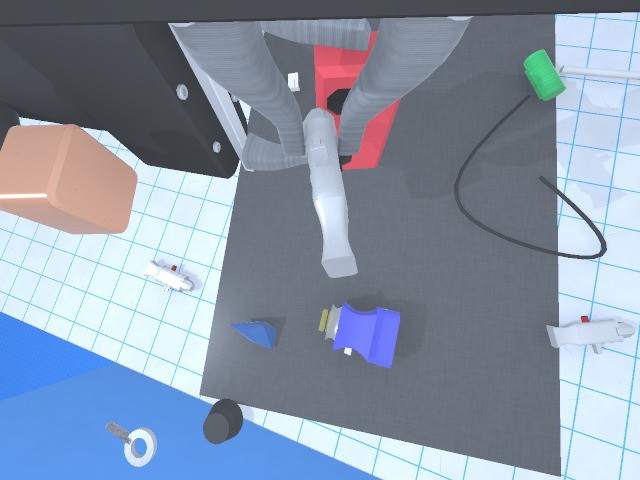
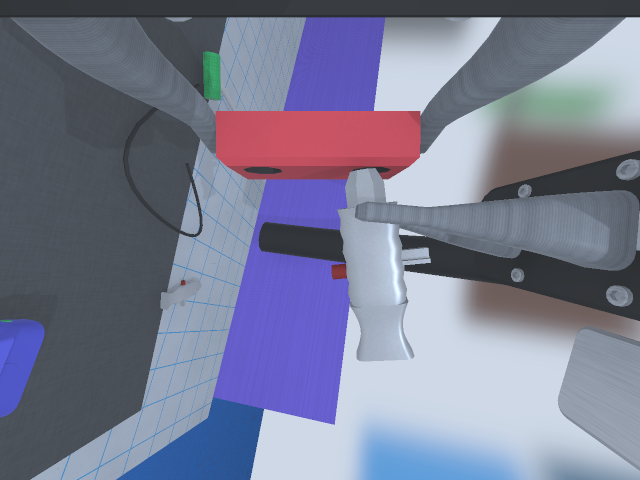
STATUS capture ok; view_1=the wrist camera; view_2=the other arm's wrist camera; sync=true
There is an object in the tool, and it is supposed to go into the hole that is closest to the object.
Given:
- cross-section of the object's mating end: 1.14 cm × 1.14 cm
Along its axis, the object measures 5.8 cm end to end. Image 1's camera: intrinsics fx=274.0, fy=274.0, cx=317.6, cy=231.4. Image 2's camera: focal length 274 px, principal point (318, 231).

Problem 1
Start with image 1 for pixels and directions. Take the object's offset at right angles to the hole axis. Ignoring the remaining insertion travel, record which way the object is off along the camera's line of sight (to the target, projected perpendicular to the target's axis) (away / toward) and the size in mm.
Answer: Away, 4 mm
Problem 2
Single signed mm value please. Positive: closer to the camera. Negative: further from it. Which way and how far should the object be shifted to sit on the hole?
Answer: 4
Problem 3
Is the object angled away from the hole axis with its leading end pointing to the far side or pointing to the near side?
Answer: far side
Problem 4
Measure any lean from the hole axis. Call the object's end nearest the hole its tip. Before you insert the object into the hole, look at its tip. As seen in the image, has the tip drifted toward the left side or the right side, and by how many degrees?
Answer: The left side, 4.3 degrees
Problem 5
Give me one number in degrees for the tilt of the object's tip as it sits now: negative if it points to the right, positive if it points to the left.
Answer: +4.3°
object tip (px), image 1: (317, 116)
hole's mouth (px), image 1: (344, 102)
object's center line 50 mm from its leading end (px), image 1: (336, 240)
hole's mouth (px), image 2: (370, 170)
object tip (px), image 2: (362, 170)
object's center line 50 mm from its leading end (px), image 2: (381, 327)
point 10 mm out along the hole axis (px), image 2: (370, 200)
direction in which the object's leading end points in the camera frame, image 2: [-0.14, -0.99, -0.10]
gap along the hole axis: 2 mm
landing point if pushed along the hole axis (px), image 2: (362, 164)
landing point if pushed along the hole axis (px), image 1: (317, 112)
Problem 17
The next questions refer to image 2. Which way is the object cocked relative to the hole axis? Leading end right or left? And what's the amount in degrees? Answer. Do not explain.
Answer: left, 7.1°
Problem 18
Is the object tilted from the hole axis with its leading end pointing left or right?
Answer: left
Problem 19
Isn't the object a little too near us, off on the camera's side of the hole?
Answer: Yes
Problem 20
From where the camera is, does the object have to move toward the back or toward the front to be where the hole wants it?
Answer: back
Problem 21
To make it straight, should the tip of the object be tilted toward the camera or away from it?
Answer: The tip should be tilted 5.1° away from the camera.
